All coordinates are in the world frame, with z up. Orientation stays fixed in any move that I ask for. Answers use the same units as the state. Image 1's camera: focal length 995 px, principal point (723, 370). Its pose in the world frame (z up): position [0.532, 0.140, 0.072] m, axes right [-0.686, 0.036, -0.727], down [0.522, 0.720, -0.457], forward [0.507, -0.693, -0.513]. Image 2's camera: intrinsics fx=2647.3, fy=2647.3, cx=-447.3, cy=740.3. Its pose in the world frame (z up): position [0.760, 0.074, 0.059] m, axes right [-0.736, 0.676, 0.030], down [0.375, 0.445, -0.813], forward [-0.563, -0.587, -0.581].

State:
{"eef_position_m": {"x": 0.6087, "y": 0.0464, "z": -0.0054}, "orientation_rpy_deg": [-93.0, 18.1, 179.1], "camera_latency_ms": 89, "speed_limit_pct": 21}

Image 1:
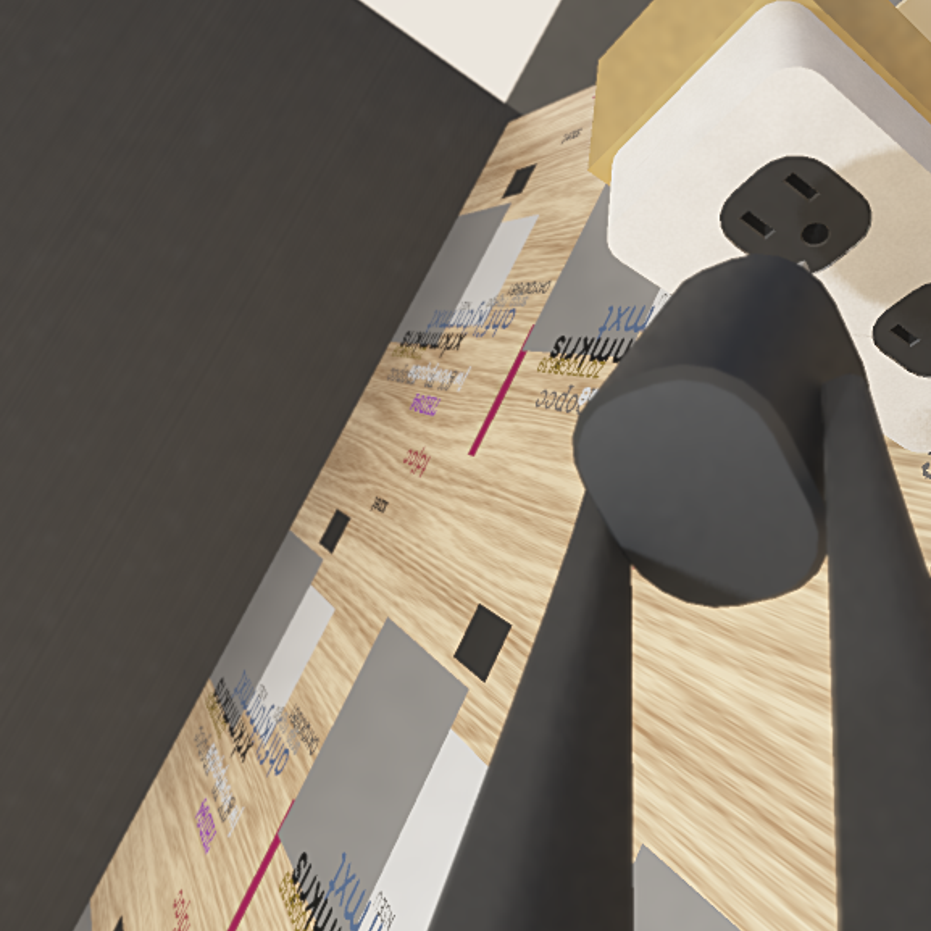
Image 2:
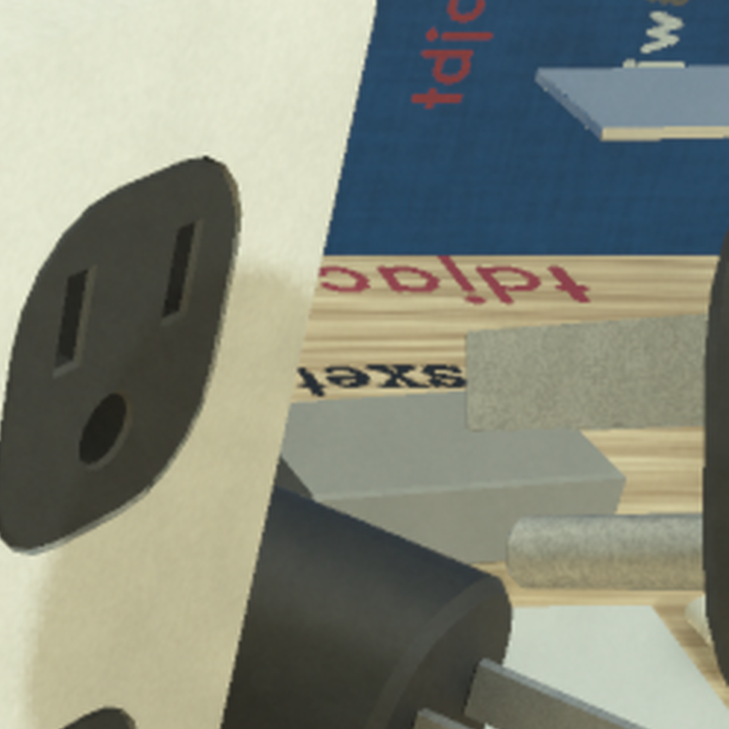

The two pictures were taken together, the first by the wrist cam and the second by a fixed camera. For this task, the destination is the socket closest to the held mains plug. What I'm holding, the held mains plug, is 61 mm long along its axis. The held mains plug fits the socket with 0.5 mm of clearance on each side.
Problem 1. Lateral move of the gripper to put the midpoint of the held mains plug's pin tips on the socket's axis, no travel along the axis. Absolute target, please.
{"x": 0.6083, "y": 0.0464, "z": -0.0110}

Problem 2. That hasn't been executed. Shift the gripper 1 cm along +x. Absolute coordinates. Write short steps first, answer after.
Now at {"x": 0.6087, "y": 0.0464, "z": -0.0054}
Move by {"x": 0.0100, "y": 0.0000, "z": 0.0000}
x: 0.6087 + 0.0100 = 0.6187
y: 0.0464 + 0.0000 = 0.0464
z: -0.0054 + 0.0000 = -0.0054
Answer: {"x": 0.6187, "y": 0.0464, "z": -0.0054}
